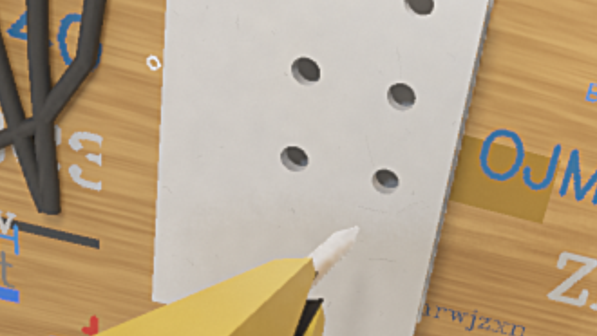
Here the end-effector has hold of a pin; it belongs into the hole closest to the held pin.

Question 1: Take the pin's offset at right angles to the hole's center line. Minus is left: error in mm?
-4.1 mm
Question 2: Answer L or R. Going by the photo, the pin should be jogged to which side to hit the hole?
R
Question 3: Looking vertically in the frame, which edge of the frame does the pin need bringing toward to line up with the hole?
The top edge
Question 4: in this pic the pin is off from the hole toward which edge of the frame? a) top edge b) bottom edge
b
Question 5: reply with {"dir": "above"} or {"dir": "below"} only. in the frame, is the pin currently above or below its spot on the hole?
{"dir": "below"}
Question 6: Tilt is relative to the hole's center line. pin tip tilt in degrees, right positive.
9
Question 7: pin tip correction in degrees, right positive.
-9
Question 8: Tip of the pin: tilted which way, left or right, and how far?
9° to the right
